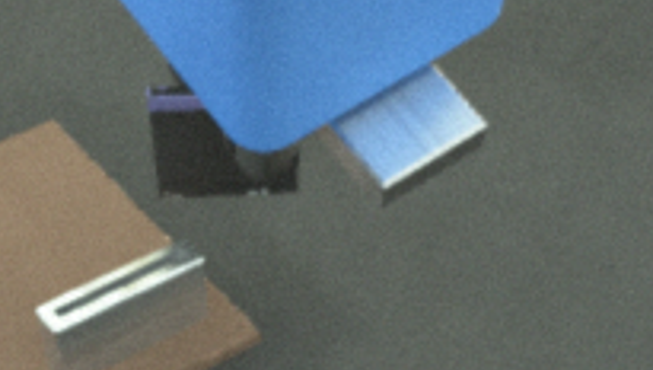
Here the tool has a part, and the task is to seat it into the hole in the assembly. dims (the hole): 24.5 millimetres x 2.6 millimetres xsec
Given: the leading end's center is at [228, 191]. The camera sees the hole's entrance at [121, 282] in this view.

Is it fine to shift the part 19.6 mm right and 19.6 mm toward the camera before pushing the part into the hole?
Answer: No. That move goes the wrong way. Tilt the part's back end 20° away from the camera, pivoting on its leading end. Turn it 32° counterclockwise, as seen from its back end. Move the part 19.6 mm left and 19.6 mm toward the camera. Then slide it straight in.

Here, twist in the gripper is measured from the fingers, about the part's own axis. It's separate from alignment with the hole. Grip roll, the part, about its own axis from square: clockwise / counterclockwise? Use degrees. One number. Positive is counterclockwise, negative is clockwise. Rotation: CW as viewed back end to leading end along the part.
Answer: -32
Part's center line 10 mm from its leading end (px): [227, 161]
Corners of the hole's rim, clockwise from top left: [51, 309], [179, 248], [188, 256], [59, 318]
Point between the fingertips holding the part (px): [230, 118]
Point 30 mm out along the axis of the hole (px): [100, 138]
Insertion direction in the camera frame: [0.03, 0.73, 0.68]

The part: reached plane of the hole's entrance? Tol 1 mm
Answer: Yes
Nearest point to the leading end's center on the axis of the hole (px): [120, 279]
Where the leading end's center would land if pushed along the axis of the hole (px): [228, 194]
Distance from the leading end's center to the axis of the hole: 27.7 mm
